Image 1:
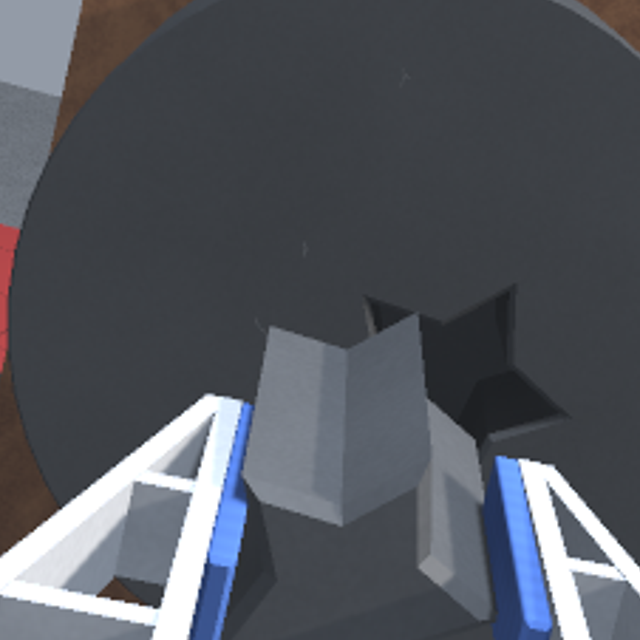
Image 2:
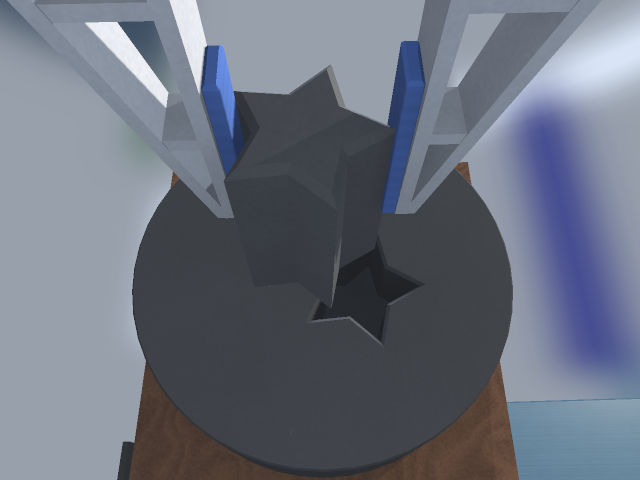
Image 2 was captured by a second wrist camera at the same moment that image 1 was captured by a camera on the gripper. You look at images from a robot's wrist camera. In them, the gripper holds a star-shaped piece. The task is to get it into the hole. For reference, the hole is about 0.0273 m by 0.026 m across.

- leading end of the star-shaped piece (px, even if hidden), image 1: (353, 411)
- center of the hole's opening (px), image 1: (446, 390)
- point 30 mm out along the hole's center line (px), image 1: (460, 496)
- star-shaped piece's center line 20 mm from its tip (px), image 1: (352, 488)
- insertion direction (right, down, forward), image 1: [-0.03, -0.15, 0.99]
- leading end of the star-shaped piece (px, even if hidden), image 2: (309, 252)
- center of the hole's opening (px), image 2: (359, 285)
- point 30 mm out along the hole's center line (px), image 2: (369, 224)
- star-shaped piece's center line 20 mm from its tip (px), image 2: (307, 204)
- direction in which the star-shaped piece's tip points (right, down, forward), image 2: [0.00, 0.45, 0.89]
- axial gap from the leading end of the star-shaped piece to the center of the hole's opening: 16.0 mm
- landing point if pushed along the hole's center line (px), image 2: (310, 281)
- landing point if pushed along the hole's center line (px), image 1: (355, 361)
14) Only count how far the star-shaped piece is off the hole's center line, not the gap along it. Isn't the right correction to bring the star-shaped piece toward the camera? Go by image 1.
No
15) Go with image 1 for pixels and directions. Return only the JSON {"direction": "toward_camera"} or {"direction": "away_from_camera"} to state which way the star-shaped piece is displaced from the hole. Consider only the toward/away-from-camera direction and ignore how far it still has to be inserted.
{"direction": "toward_camera"}
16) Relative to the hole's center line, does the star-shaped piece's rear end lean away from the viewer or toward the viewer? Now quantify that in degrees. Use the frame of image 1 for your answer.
0°
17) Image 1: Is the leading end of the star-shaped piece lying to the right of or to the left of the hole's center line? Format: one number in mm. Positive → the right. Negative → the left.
-10.9
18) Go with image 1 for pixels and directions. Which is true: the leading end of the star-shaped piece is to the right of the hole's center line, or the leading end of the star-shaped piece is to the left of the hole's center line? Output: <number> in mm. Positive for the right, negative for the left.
-10.9
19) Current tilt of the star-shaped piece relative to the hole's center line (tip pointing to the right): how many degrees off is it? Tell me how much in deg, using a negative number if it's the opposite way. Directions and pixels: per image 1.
0
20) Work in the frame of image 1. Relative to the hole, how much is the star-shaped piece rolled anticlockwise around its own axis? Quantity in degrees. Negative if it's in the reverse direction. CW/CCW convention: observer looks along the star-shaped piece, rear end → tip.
1
